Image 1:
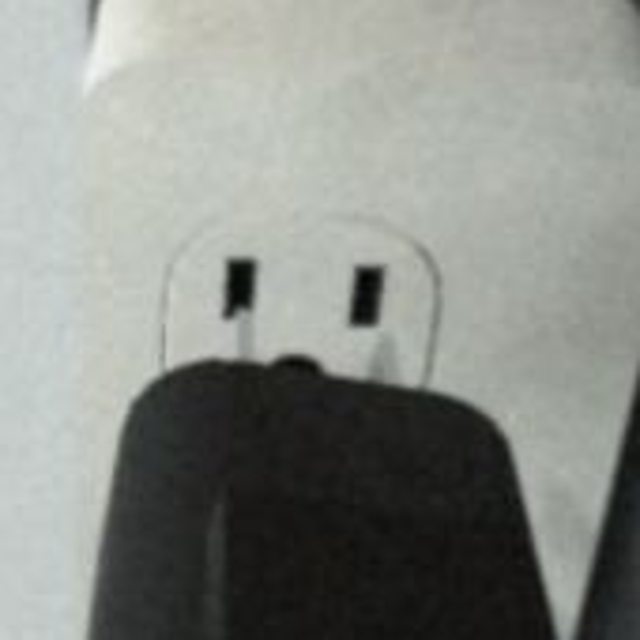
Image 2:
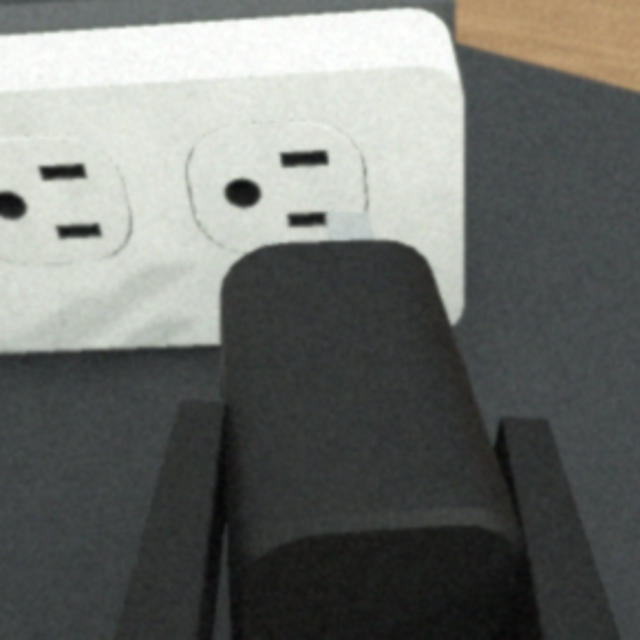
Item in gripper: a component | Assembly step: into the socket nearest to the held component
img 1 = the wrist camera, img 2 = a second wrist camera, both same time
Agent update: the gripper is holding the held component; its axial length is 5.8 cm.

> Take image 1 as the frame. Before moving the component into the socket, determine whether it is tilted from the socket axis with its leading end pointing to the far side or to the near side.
far side
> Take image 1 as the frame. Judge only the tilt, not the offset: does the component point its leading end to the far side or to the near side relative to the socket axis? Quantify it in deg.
far side, 8°
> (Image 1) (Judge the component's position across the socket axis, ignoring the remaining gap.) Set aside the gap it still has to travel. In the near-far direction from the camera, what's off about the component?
It's too near the camera.
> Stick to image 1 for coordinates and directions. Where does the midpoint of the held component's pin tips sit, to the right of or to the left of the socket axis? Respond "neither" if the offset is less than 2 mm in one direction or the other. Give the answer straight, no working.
neither
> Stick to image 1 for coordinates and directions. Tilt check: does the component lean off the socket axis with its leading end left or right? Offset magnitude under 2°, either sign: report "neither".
neither
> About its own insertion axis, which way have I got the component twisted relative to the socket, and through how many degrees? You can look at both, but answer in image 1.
Clockwise, through 7 degrees.
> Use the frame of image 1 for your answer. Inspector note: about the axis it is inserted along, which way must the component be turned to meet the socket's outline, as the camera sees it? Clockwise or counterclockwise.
counterclockwise
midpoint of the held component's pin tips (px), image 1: [297, 396]
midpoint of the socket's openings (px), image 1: [299, 332]
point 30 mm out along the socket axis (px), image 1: [305, 558]
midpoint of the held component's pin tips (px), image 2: [310, 248]
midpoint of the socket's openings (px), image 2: [277, 191]
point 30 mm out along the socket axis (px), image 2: [266, 319]
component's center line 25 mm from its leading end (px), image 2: [332, 372]
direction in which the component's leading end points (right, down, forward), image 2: [-0.10, -0.51, 0.85]
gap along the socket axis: 16.2 mm
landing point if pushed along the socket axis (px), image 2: [312, 185]
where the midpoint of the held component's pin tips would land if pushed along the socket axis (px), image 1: [295, 285]
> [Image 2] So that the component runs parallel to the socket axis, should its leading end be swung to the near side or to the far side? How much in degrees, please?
near side, 1°
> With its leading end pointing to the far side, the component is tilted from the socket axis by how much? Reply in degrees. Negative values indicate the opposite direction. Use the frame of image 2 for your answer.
+1
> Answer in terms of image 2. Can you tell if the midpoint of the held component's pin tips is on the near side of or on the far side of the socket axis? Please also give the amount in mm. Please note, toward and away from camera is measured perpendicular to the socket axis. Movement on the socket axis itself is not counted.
near side, 1.7 mm
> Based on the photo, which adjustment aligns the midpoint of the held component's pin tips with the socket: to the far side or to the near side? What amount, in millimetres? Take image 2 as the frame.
far side, 1.7 mm
